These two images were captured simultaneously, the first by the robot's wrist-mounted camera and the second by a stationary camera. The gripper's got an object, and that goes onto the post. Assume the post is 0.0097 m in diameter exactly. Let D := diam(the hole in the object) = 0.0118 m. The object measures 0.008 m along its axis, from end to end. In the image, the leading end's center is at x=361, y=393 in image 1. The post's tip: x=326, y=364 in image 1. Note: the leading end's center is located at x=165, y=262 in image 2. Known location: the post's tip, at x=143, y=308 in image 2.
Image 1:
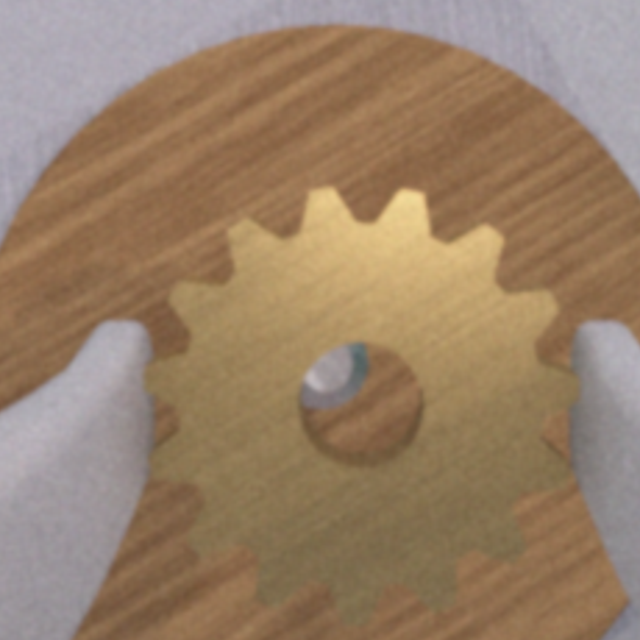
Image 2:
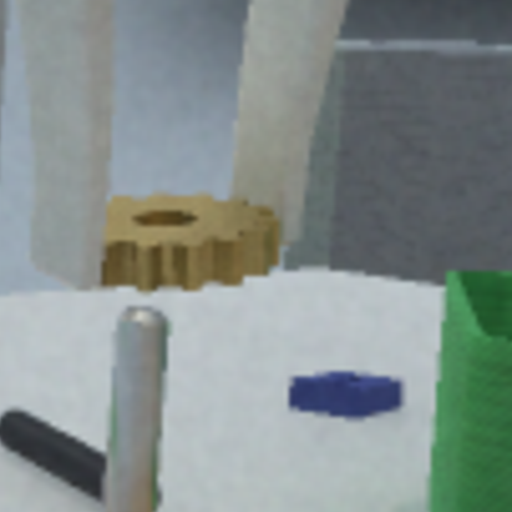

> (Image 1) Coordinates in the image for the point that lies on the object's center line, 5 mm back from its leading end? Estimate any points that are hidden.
x=361, y=400
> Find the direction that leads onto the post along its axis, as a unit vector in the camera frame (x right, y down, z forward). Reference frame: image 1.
[-0.16, 0.07, 0.98]
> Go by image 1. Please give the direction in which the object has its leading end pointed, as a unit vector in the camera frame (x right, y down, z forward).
[0.00, 0.01, 1.00]
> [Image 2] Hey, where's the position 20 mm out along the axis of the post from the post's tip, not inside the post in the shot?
x=151, y=199
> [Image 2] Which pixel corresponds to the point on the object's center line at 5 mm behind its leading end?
x=164, y=236
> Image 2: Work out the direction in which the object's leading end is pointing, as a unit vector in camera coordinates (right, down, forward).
[0.03, 0.97, 0.24]
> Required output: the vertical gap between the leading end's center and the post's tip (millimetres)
8.7 mm
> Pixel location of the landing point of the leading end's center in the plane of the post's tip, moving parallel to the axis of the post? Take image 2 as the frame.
x=161, y=309
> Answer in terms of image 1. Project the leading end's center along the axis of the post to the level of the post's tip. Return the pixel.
x=347, y=386
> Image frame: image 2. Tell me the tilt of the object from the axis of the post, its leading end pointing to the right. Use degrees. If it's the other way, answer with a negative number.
+5
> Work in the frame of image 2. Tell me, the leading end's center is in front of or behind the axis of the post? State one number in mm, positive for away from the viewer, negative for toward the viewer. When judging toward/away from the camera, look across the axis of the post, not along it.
-0.3
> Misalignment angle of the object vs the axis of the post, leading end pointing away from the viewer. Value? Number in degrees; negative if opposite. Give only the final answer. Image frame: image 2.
+9
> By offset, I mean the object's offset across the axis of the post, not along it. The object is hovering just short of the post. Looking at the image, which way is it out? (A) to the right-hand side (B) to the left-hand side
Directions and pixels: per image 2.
A
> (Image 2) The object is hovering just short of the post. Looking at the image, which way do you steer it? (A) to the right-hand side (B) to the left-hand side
B
